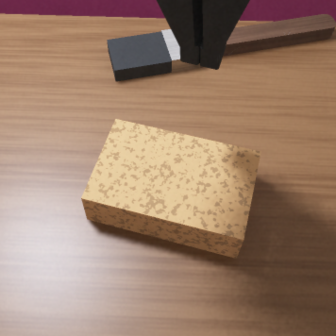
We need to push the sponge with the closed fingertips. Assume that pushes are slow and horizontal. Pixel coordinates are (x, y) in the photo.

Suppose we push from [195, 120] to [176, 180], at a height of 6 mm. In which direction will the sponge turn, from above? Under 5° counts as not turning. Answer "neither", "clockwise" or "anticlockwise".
neither
